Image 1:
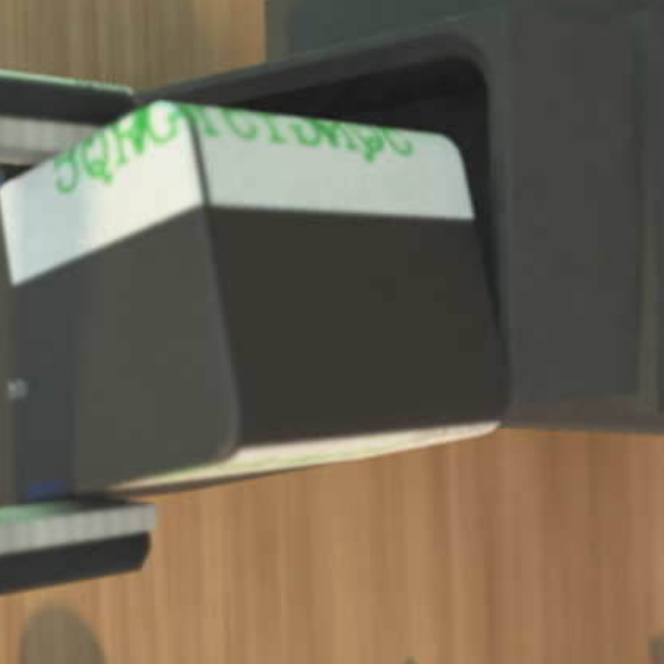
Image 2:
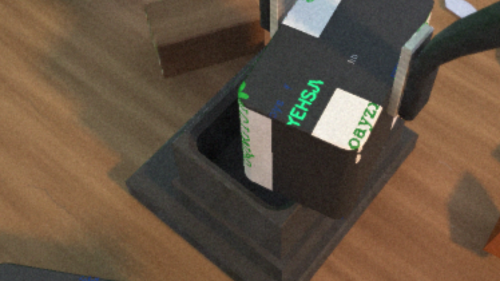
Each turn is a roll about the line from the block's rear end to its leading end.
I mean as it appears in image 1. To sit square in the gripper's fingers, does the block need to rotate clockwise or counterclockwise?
Clockwise
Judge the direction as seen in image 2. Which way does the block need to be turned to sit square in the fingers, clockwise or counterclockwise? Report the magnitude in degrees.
Clockwise, 12.0°
